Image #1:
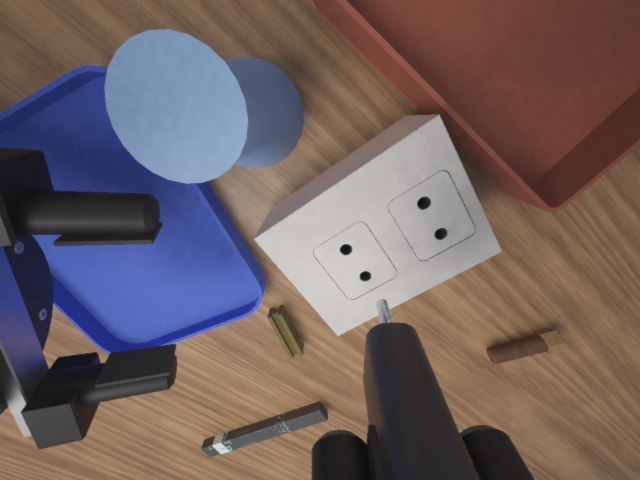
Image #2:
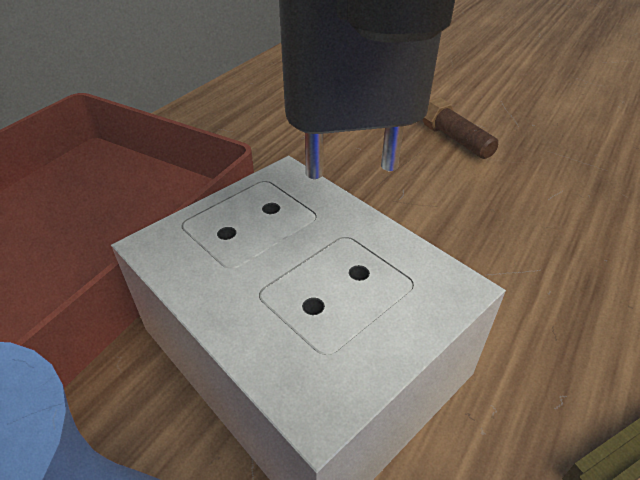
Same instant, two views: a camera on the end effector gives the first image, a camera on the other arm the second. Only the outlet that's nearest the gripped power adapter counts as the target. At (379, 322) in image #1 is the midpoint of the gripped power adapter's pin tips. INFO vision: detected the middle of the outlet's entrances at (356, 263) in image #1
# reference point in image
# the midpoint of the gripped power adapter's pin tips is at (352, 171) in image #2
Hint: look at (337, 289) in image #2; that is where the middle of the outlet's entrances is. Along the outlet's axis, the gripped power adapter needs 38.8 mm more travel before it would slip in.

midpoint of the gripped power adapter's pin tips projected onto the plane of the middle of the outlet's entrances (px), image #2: (347, 277)
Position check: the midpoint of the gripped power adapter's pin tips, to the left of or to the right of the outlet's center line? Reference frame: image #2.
right
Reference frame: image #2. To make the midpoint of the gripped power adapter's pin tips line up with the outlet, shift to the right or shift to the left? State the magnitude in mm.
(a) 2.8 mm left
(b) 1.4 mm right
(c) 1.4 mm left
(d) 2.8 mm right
a
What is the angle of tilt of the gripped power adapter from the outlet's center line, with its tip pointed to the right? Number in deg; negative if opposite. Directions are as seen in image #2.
0
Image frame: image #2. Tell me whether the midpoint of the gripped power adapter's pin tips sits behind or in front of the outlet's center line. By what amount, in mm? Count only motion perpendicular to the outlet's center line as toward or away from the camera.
behind, 4.9 mm
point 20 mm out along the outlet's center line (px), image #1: (361, 285)
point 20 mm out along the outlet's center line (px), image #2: (338, 239)
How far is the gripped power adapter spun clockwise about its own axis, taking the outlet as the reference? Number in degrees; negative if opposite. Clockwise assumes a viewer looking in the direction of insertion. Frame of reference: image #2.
+33
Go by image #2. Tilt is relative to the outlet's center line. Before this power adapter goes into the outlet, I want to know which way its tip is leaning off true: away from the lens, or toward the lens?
Away from the lens
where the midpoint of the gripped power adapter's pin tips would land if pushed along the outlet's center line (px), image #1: (363, 269)
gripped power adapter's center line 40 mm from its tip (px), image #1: (409, 438)
